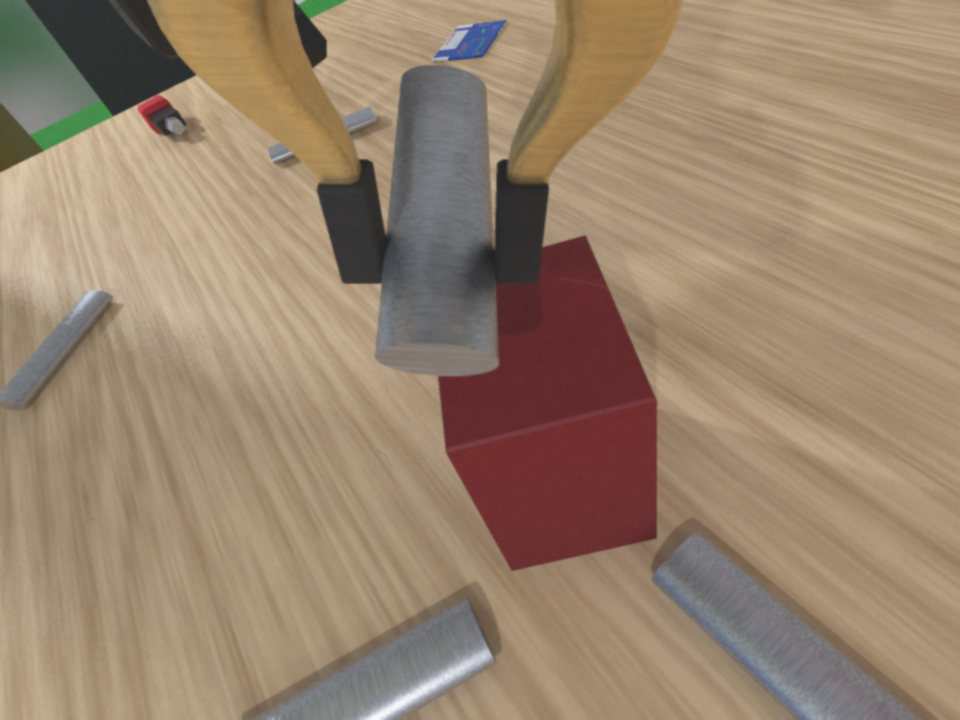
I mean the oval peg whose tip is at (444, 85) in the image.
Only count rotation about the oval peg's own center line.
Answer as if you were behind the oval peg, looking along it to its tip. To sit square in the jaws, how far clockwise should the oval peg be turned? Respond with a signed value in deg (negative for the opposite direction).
-9.0
